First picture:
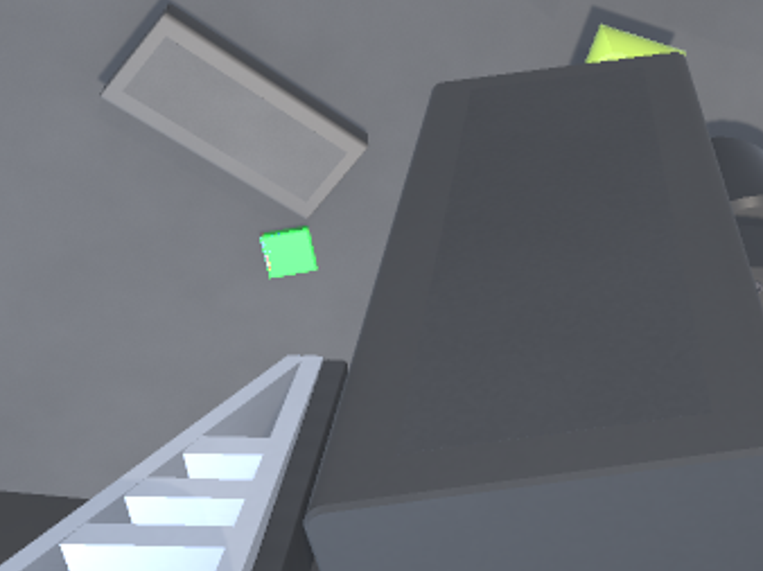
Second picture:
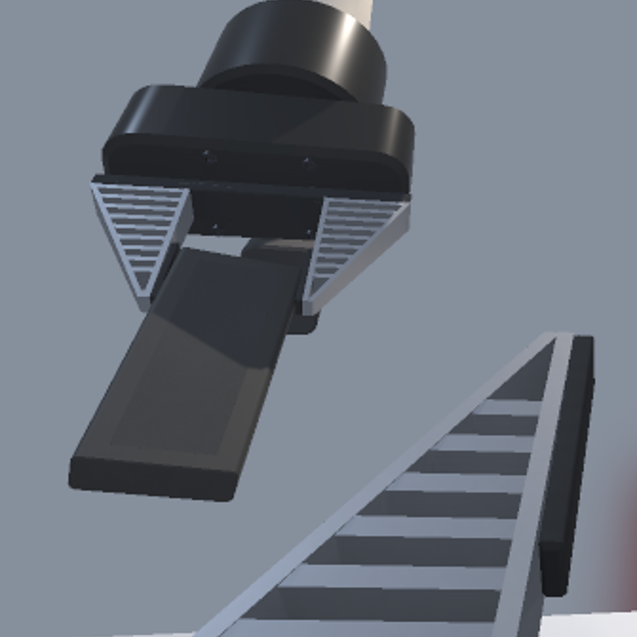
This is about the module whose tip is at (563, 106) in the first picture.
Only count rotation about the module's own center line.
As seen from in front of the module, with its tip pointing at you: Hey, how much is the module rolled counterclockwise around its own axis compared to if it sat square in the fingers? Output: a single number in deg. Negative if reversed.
-10
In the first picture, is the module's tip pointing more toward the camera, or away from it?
away
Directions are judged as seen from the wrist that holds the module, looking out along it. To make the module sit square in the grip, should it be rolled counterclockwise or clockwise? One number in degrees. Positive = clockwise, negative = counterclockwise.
10
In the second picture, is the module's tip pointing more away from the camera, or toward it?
toward
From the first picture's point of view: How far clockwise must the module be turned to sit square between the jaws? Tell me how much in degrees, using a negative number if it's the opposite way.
10
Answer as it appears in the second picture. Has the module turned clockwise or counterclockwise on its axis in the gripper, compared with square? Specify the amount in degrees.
clockwise, 10°
